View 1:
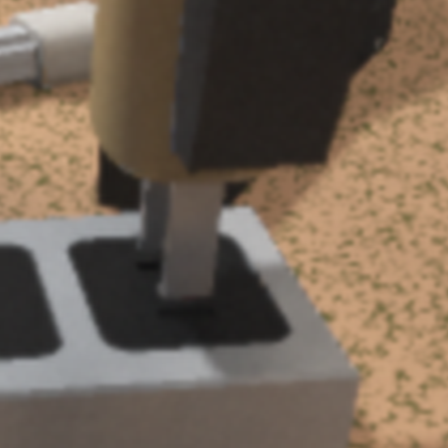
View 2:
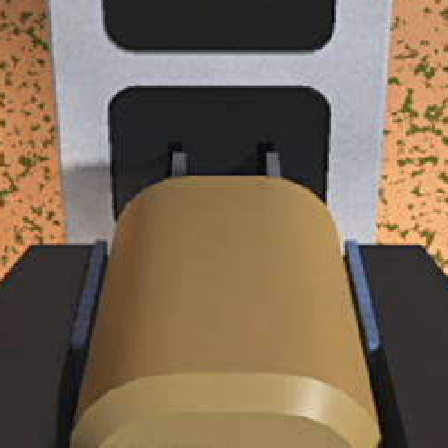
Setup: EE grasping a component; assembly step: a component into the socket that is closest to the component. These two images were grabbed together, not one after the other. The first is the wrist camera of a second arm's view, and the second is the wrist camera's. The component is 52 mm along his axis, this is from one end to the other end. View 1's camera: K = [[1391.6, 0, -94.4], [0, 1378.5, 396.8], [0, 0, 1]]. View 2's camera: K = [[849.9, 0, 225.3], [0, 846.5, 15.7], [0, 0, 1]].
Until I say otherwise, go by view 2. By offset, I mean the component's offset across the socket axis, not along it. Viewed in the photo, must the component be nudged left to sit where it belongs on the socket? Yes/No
Yes
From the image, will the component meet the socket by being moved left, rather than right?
Yes
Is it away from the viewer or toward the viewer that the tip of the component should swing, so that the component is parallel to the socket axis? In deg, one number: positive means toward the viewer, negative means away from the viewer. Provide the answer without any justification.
0
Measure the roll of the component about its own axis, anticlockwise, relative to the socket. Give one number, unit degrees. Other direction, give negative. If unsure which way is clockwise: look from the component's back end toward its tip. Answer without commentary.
0
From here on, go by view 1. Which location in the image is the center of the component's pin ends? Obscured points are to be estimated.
[173, 272]
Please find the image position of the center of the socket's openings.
[173, 287]
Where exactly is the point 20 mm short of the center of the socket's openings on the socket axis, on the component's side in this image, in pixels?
[188, 149]
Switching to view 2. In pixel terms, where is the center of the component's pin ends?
[225, 171]
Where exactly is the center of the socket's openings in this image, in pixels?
[219, 165]
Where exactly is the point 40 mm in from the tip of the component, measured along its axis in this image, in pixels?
[225, 393]
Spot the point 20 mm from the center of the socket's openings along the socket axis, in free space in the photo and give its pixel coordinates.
[218, 252]
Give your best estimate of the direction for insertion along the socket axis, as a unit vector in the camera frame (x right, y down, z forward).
[0.00, -0.35, 0.94]
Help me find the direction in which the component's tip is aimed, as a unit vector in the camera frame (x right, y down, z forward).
[0.00, -0.35, 0.94]
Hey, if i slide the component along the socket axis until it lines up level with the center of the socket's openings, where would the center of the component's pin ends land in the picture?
[225, 165]
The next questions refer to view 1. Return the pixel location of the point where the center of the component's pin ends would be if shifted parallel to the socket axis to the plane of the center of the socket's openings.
[172, 284]
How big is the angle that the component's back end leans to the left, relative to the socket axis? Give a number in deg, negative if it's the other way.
0
